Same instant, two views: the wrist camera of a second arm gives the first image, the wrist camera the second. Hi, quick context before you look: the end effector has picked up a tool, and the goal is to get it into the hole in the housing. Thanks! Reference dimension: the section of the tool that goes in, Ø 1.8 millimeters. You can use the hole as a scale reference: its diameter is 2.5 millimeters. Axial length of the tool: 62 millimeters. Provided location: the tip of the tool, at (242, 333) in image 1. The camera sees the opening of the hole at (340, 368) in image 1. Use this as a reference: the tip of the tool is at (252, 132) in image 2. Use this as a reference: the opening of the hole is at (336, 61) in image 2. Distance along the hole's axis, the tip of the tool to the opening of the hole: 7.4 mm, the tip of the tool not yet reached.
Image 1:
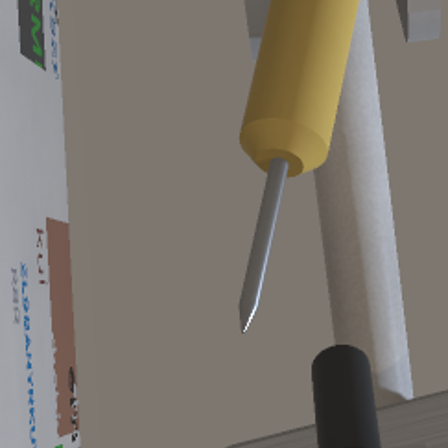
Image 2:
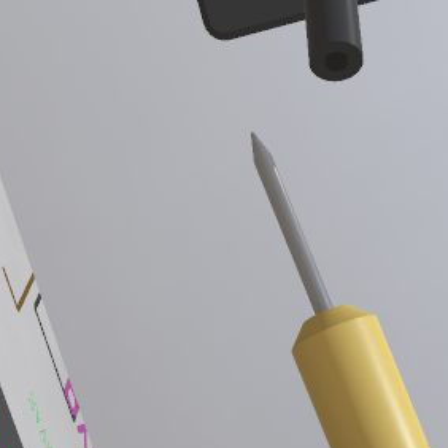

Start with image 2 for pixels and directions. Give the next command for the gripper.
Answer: Swing the tool's rear end 17.3° left and 23.9° towards the camera, pivoting on its tip. Shift the tool 8.6 mm right and 0.6 mm towards the camera. Then slide it straight in.
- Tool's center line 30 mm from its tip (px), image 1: (300, 67)
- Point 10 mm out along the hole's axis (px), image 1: (333, 304)
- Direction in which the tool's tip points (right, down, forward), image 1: [-0.19, 0.92, -0.35]
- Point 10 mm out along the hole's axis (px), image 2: (344, 142)
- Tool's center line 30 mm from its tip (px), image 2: (370, 424)
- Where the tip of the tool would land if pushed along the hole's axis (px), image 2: (248, 73)
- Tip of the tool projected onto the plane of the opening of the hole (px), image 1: (244, 381)

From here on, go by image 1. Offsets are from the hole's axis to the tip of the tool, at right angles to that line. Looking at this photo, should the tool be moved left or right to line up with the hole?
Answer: It should be moved right.

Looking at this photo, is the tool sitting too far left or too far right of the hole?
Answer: It's sitting too far left.
